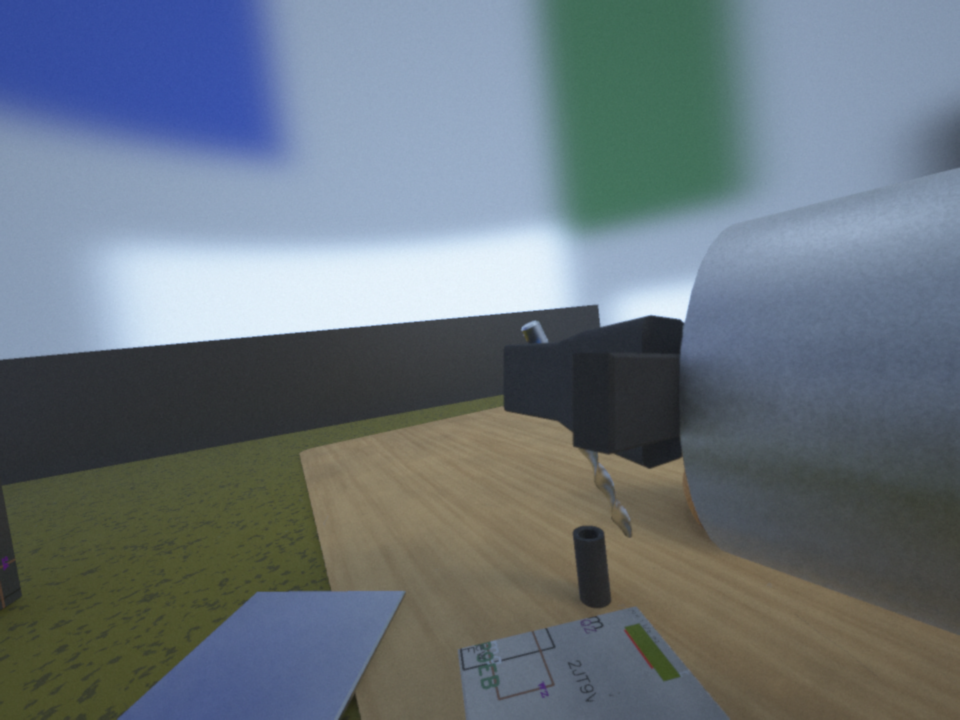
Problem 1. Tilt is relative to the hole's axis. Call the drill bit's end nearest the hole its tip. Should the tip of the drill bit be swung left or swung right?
It should be swung left.
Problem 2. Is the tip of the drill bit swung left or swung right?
It's swung right.
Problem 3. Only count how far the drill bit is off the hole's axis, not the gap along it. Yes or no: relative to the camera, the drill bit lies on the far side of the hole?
No
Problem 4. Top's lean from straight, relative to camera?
13.5° toward the camera.
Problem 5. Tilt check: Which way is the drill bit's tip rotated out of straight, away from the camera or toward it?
The tip is rotated 13.5° away from the camera.
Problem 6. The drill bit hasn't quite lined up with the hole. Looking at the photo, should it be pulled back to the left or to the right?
It should be pulled back to the left.
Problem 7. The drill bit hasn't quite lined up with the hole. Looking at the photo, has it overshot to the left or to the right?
It has overshot to the right.
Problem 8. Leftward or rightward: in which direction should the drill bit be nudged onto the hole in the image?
Leftward
